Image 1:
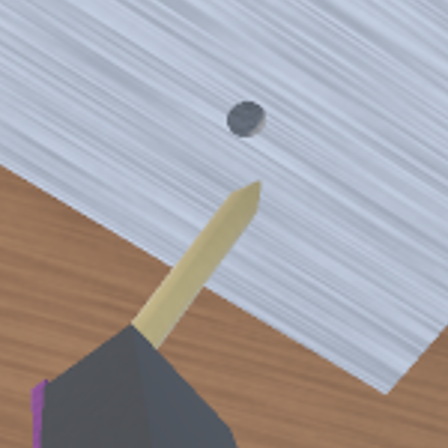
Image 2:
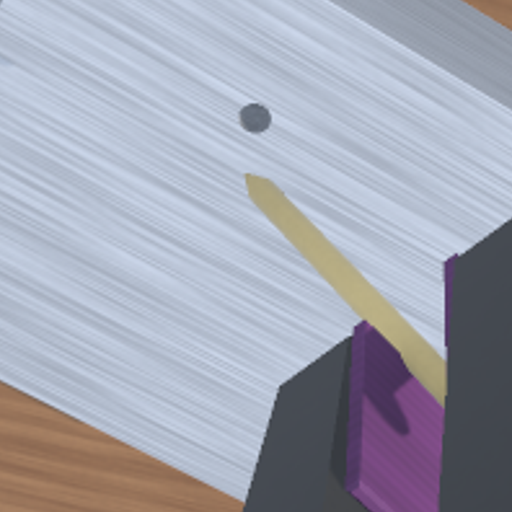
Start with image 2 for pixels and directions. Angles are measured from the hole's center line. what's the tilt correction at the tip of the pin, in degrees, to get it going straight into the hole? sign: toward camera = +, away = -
+8.7°

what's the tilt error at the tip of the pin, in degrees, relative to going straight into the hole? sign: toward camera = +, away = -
-8.7°

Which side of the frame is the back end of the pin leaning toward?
Right
